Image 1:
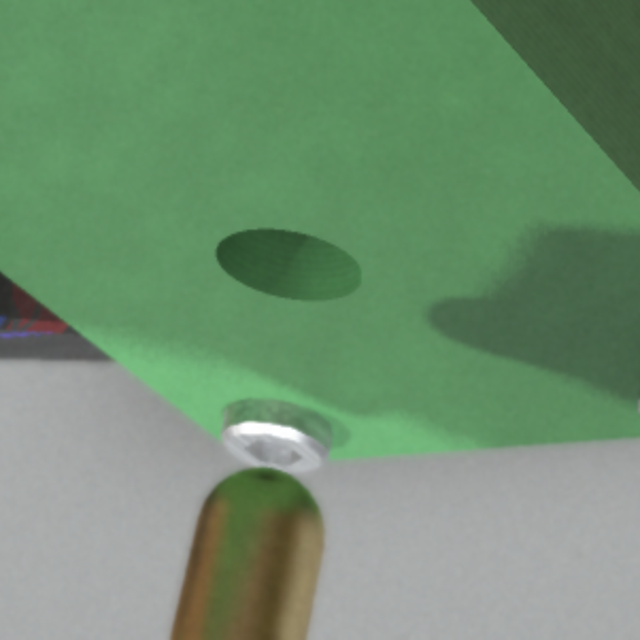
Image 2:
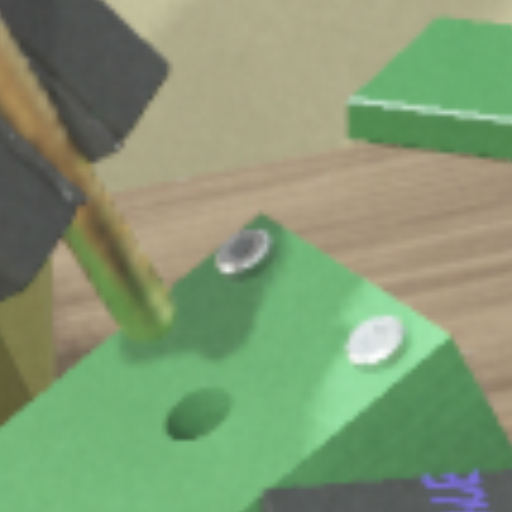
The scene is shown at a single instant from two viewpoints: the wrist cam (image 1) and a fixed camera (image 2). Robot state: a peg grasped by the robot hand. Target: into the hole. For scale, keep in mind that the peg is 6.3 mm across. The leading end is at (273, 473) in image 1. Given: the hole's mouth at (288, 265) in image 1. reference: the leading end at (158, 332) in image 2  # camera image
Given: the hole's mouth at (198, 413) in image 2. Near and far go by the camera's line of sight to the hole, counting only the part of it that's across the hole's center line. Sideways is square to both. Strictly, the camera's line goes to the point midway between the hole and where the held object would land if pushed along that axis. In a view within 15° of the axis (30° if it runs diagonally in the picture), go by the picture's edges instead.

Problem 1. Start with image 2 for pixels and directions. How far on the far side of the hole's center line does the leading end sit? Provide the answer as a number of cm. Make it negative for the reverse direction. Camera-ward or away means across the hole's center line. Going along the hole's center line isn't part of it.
0.1
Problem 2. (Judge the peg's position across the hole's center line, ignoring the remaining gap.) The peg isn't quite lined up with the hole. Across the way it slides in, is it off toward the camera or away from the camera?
away
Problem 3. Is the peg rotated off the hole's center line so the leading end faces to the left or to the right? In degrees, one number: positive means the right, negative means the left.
-0.2
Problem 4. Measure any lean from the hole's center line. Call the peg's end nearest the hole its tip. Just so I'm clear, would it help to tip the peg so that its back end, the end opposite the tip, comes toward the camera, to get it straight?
No
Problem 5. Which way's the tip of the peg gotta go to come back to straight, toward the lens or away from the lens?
Toward
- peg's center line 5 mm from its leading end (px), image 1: (252, 573)
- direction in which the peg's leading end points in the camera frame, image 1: [0.23, -0.78, 0.58]
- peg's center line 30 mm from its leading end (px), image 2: (26, 121)
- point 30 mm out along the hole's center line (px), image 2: (66, 205)
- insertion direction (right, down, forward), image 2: [0.44, 0.67, 0.60]
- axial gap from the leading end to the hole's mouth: 1.1 cm
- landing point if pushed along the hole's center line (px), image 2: (204, 405)
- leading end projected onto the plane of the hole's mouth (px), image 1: (308, 274)
